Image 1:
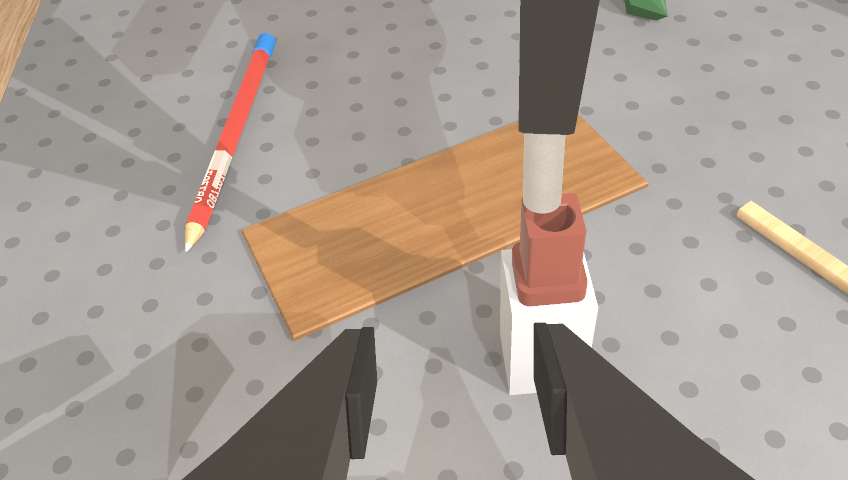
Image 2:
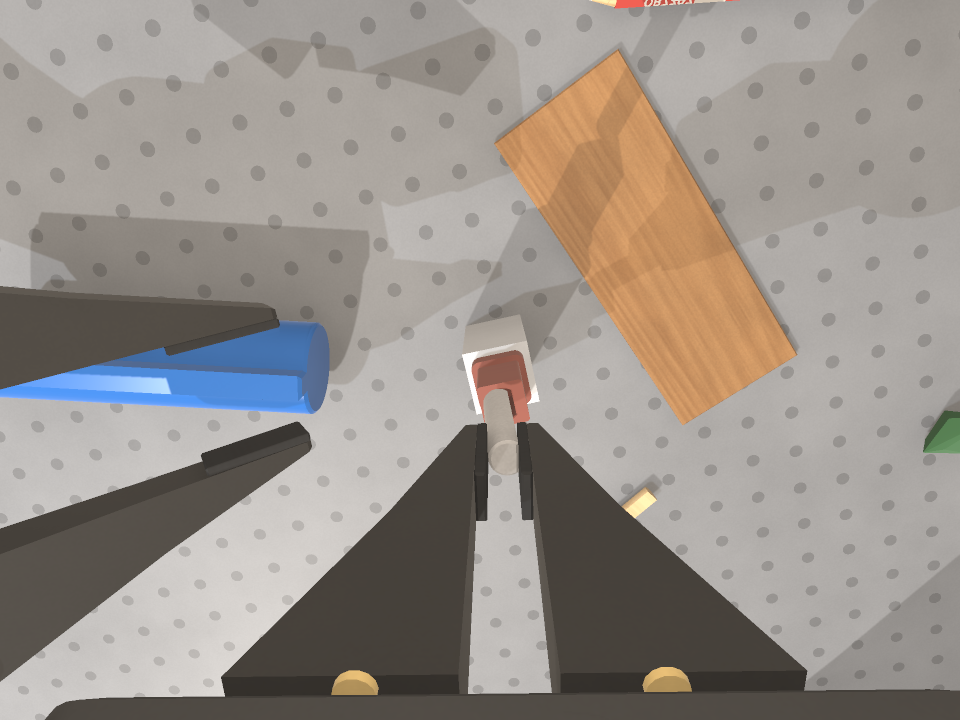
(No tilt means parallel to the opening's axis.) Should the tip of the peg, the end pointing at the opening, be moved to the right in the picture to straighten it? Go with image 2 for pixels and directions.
Yes
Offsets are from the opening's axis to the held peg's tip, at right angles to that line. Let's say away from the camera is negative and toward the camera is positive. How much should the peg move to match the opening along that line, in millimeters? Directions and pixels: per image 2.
-3.2 mm
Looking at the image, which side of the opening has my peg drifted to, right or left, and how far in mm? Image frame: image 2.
Left, 1.5 mm
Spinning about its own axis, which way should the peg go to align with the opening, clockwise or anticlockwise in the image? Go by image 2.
It should go anticlockwise.
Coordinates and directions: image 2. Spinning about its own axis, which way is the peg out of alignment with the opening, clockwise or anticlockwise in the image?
It's out clockwise.
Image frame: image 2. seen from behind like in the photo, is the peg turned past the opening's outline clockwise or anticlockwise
clockwise
